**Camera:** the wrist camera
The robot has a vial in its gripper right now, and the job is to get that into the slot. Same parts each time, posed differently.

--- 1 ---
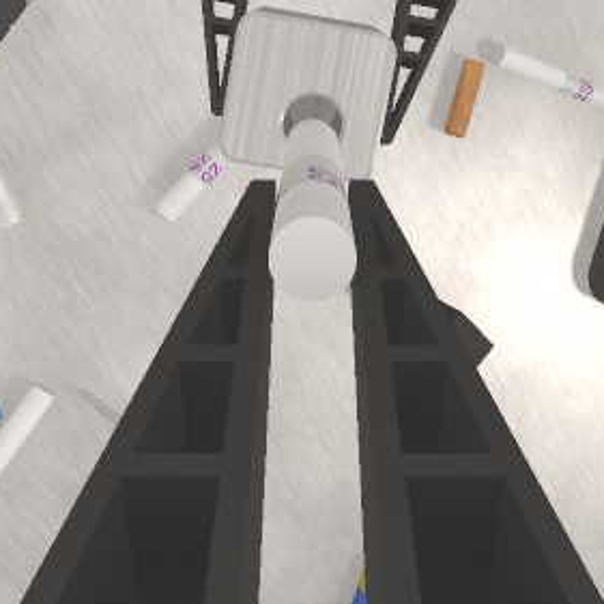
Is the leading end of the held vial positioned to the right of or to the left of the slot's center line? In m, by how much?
0.0000 m

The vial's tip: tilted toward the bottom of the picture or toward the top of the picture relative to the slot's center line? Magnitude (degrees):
0°

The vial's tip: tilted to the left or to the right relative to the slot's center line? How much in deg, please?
0°

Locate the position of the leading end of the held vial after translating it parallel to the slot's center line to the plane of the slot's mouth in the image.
(312,125)

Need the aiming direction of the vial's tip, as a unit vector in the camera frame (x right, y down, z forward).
[0.00, -0.18, 0.98]

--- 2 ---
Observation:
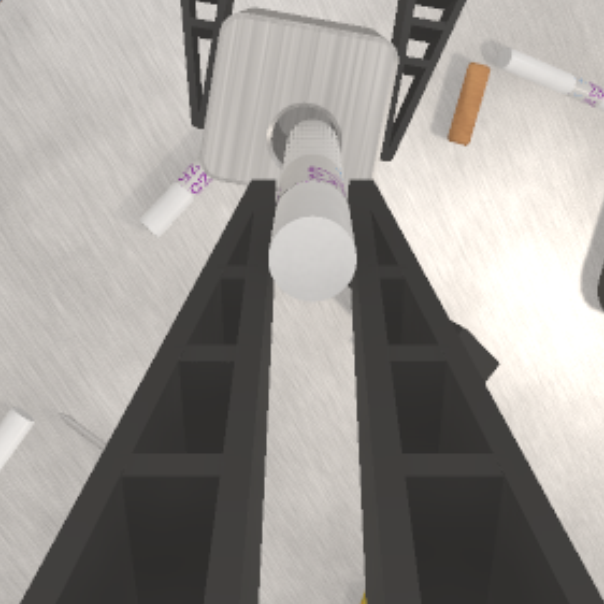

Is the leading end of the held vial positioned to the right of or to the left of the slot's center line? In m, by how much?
0.0017 m right

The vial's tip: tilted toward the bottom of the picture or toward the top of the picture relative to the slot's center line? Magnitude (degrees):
0°

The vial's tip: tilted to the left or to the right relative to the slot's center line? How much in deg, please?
0°

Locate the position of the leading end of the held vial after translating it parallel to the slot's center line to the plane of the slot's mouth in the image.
(312,141)

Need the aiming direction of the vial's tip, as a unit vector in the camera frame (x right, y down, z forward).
[0.00, -0.18, 0.98]

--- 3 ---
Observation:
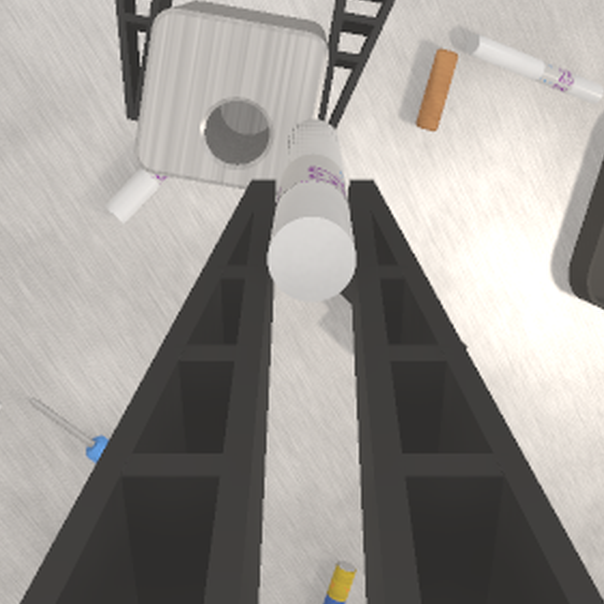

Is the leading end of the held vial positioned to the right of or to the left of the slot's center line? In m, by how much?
0.0165 m right

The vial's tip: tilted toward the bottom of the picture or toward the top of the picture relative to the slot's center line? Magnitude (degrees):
1° down

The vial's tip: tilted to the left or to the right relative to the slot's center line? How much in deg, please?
0°

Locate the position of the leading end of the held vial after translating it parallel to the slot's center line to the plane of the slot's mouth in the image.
(313,138)

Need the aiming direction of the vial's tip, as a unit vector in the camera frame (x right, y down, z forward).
[0.00, -0.18, 0.98]
